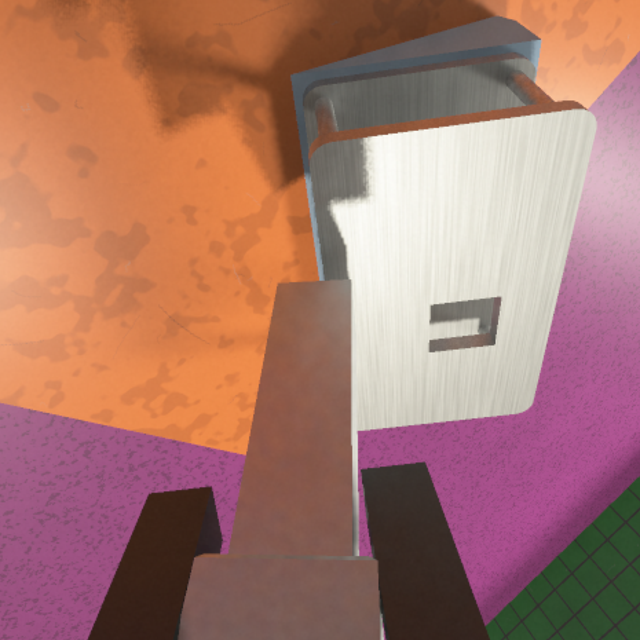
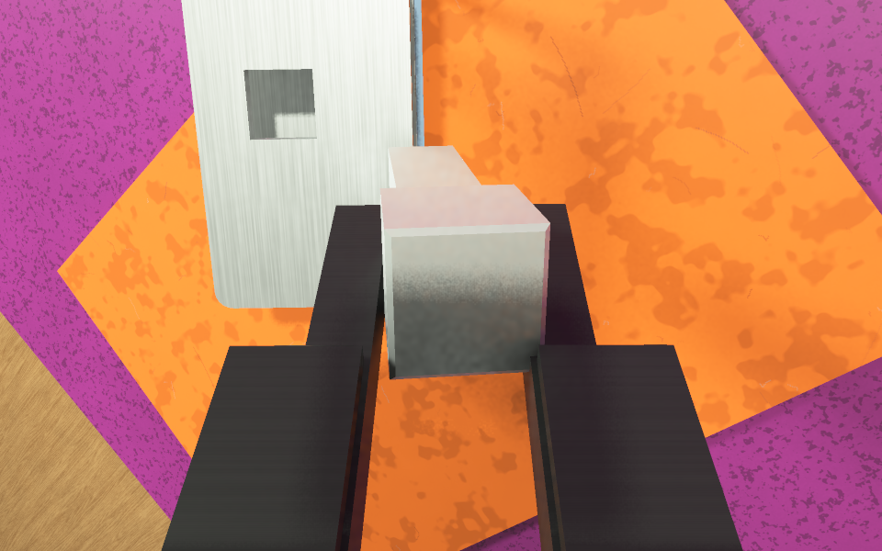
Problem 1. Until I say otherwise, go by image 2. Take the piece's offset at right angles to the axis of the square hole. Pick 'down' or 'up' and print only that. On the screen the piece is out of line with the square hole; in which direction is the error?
down
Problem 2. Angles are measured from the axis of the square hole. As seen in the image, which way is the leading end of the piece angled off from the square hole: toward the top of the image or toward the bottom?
top
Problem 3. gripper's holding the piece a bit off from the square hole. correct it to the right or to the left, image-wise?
to the left
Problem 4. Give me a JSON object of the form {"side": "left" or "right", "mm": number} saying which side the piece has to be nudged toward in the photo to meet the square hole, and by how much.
{"side": "left", "mm": 40.2}
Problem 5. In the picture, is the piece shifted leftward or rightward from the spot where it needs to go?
It's shifted rightward.
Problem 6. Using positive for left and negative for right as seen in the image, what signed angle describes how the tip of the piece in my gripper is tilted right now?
6°
